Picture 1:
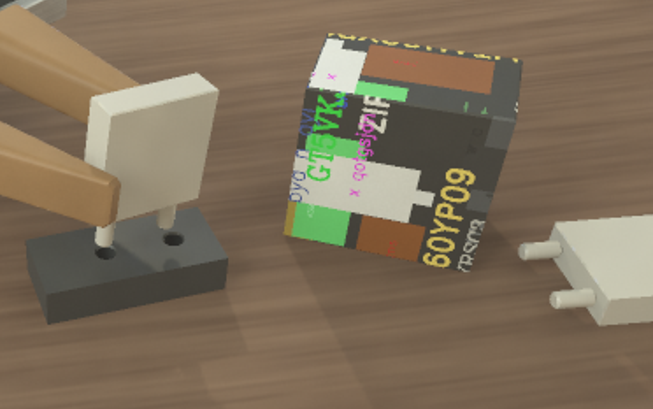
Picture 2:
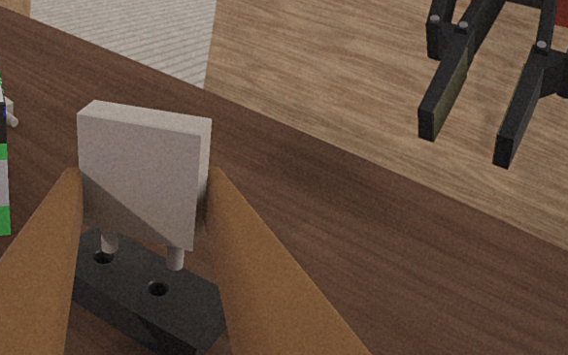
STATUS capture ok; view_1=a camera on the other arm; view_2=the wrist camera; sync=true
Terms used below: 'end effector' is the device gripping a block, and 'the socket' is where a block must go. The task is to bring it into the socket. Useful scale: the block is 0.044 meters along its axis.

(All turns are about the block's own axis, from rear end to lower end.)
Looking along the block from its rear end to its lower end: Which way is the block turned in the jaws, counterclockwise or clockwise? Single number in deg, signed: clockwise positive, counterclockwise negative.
23
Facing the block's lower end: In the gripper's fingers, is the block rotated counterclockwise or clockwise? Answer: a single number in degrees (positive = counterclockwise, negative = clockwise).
23
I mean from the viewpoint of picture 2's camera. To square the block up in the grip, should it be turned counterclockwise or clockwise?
Counterclockwise
